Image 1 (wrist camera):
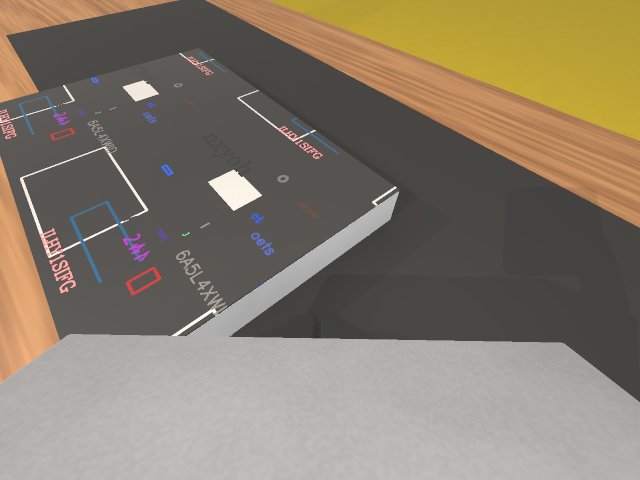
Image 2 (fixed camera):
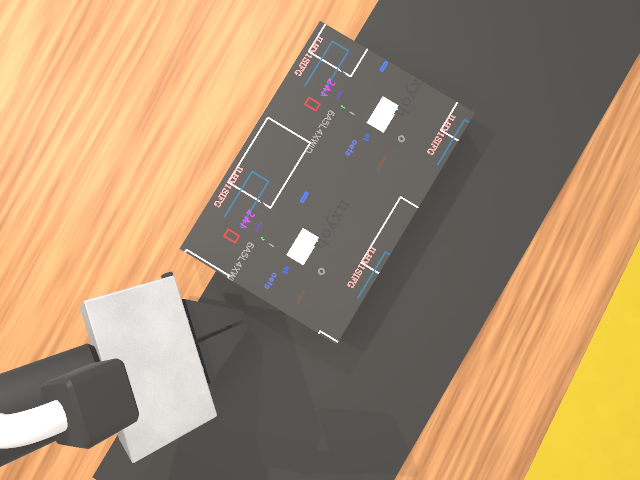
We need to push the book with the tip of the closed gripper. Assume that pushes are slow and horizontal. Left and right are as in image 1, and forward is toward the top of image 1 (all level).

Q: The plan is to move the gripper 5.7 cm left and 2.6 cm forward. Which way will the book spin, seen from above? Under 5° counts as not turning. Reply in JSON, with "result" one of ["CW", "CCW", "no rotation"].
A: {"result": "CW"}

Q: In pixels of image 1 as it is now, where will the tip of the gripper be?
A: [187, 267]

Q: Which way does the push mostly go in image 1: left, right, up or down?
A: left

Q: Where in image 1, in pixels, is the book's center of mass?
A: [175, 160]
